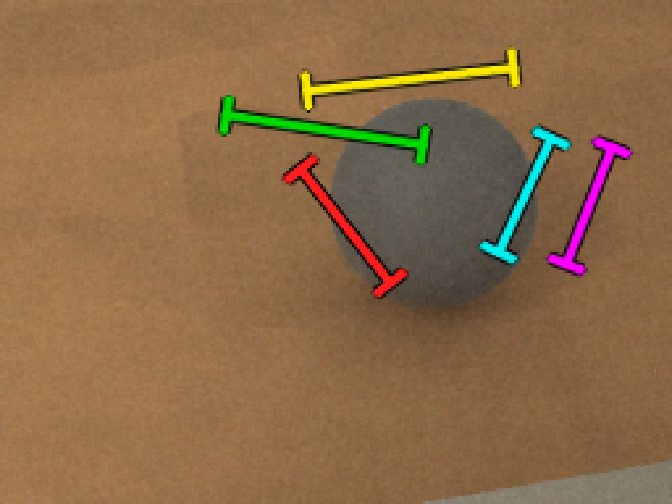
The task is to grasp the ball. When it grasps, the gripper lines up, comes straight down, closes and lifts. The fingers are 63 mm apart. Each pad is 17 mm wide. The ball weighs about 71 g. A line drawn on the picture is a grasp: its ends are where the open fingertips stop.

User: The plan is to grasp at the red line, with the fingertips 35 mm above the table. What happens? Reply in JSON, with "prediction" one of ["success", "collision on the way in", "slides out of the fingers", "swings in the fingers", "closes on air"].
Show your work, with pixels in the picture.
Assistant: Open fingertips: (300, 169) and (390, 282)
Way in: clear.
The fingers overlap it by 16 mm from their tips.
They meet a corner or a slope.
That's too steep for friction to hold.
Answer: {"prediction": "slides out of the fingers"}
